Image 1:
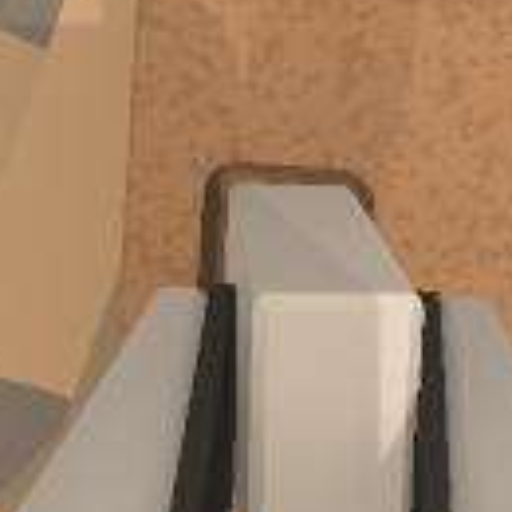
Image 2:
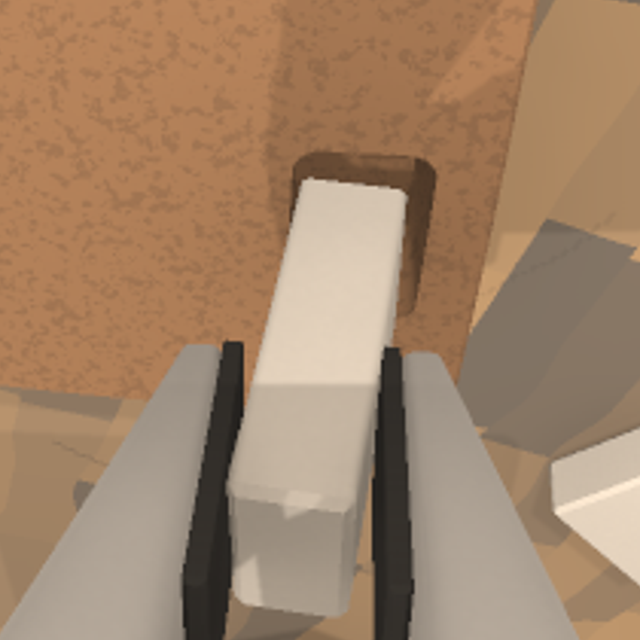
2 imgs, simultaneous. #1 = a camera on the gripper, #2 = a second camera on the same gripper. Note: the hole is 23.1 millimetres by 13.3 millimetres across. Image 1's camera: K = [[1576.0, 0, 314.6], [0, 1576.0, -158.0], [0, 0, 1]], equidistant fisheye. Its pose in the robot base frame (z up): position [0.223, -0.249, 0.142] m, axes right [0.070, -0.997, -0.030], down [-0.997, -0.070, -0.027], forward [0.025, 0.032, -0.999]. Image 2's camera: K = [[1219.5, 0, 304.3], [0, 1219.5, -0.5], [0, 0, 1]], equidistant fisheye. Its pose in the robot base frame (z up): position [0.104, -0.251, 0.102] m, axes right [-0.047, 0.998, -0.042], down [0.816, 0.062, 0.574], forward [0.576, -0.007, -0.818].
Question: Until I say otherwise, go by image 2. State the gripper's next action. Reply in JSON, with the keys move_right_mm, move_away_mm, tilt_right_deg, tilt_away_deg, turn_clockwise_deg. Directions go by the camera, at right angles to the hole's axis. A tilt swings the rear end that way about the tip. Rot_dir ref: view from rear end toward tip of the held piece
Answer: {"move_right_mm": 0.6, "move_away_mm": -0.5, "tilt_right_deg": 7, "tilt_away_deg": 0, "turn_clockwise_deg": 2}
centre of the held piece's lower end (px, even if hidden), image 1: (287, 303)
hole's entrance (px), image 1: (280, 307)
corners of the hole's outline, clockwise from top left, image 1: (205, 158), (376, 171), (353, 450), (188, 436)
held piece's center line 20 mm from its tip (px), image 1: (311, 382)
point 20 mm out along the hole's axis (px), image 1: (264, 386)
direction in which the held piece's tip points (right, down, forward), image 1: [-0.10, 0.03, 1.00]
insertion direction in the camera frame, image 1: [0.03, 0.03, 1.00]
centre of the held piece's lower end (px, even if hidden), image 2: (351, 250)
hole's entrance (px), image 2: (357, 241)
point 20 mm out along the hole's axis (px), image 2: (354, 410)
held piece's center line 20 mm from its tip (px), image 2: (318, 418)
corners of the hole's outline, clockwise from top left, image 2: (293, 149), (440, 157), (413, 321), (284, 314)
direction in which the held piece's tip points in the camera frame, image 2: [0.17, -0.57, 0.81]
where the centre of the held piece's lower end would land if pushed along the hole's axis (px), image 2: (351, 245)
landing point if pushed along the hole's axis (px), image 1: (287, 301)
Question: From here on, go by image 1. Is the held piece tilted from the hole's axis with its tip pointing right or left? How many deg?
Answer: 7 deg left
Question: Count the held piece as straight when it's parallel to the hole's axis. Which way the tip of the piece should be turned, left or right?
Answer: It should be turned to the right.
